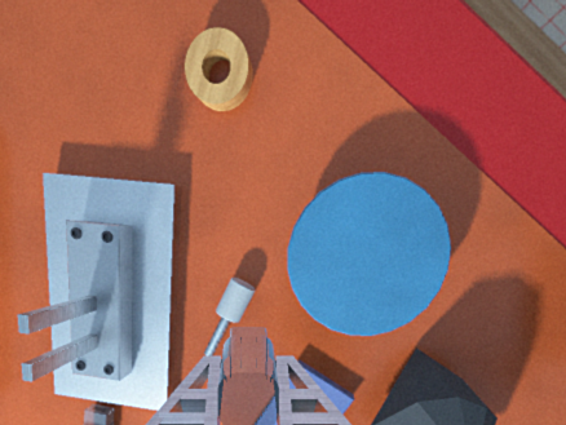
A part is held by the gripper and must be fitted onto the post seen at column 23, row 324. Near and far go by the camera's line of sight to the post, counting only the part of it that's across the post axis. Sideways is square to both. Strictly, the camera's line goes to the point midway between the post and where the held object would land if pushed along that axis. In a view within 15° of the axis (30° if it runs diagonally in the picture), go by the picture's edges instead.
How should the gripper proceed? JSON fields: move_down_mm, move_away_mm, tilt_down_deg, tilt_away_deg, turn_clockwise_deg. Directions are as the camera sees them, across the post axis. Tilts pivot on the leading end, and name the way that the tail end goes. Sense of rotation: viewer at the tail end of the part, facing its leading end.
{"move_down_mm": -39.9, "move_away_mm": 77.4, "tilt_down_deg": -11, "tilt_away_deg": 5, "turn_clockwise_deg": 5}
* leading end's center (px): (248, 347)
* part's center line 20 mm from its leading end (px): (248, 377)
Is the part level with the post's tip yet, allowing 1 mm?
no
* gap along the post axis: 19.1 mm
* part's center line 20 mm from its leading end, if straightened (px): (235, 367)
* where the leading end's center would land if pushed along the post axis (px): (257, 333)
